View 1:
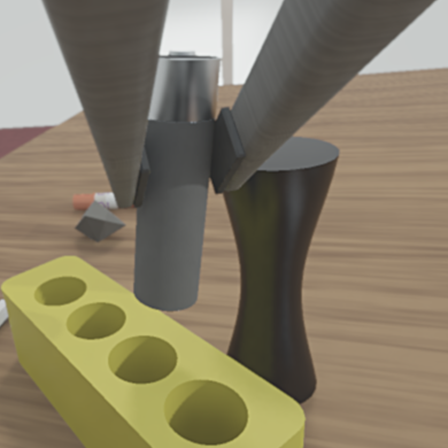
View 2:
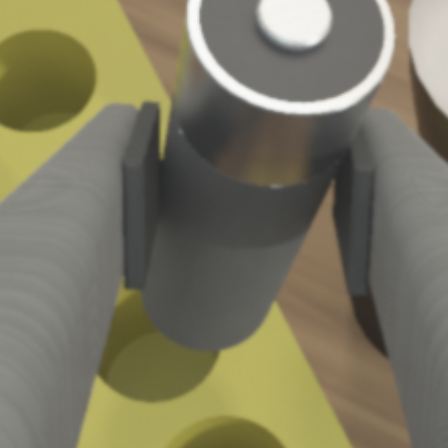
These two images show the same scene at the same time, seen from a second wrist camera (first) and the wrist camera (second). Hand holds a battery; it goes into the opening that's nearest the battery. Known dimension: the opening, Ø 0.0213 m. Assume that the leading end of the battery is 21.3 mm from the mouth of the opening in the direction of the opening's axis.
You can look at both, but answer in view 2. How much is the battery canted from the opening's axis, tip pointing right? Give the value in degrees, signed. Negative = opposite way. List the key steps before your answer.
Tip at [206, 288]
50 mm back along its center line: [264, 107]
If it were straight, that would be at [197, 107]
The difference has a component of 67.1 px right
At about 10.2 px/mm, that's 67.1 / 10.2 = 6.6 mm
Its tail end leans asin(6.6 / 50) = 8° that way, so its tip points left
=> -8
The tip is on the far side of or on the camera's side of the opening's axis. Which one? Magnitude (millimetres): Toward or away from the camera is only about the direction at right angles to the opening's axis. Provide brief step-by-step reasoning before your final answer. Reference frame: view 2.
View 2: tip at [206, 288], opening at [154, 334]
View 1: tip at [165, 294], opening at [142, 358]
Let g be the gap along the axis, d the offset away from view 2's camera, and s the offset to the right in view 2
s ≈ 8.4 mm
In view 2 it looks 4.8 mm out along the axis: 0.32 g + 0.95 d - 0.07 s = 4.8
In view 1 it looks 16.7 mm out along the axis: 0.75 g + 0.63 d + 0.19 s = 16.7
Solving: g = 21.4 mm, d = -1.6 mm
=> 1.6 mm to the camera's side
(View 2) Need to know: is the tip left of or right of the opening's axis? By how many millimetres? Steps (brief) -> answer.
Tip at [206, 288], opening at [154, 334]
Gap along the axis ≈ 21.3 mm
Pushed straight in, it lands at [209, 336]
Its miss has a component of 54.2 px right
Scale that way ≈ 6.47 px/mm
Offset = 54.2 / 6.47 = 8.4 mm
=> 8.4 mm right
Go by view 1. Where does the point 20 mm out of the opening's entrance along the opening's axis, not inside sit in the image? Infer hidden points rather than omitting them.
[136, 303]
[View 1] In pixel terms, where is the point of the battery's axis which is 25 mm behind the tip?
[170, 213]
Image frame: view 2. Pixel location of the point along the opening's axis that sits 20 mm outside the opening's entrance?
[145, 289]
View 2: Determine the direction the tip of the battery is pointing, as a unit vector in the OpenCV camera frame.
[-0.13, 0.47, 0.87]
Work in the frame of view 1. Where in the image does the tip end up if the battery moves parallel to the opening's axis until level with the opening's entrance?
[169, 353]
